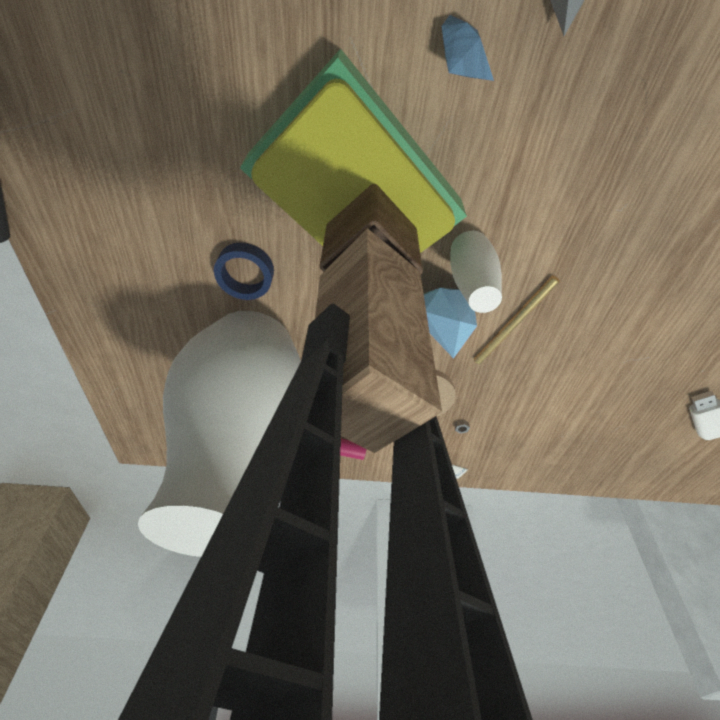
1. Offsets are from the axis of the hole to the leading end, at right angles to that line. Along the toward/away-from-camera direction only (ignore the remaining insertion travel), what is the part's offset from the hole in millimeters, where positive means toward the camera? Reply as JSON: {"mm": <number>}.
{"mm": 2}
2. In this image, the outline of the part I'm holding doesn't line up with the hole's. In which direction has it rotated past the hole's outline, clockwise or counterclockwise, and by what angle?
Counterclockwise, 5°.
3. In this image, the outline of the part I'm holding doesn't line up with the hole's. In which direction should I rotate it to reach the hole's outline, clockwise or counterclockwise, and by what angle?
Clockwise, 5°.
